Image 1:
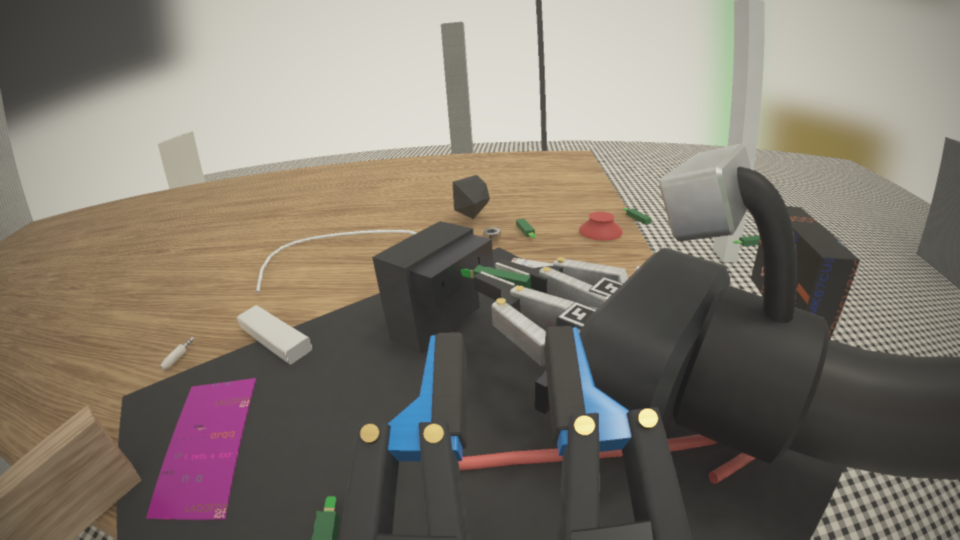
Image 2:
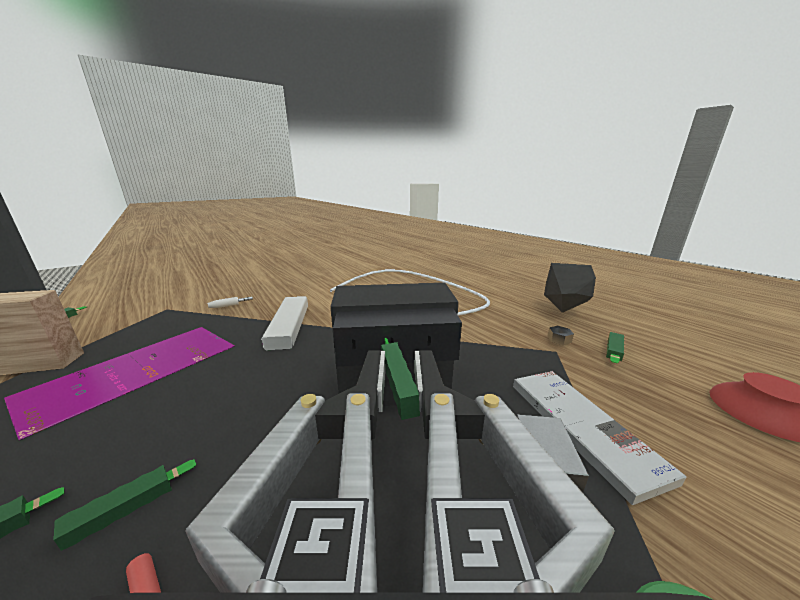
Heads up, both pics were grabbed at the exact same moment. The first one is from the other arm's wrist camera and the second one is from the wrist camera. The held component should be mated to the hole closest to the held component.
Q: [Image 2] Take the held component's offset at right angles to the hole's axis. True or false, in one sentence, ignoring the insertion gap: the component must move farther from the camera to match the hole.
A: True, it must move farther from the camera.
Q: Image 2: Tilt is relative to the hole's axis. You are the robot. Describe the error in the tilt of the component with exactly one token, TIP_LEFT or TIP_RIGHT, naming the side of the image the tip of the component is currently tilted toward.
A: TIP_LEFT
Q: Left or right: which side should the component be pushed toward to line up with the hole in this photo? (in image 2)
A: right
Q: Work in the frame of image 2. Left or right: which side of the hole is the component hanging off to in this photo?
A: left
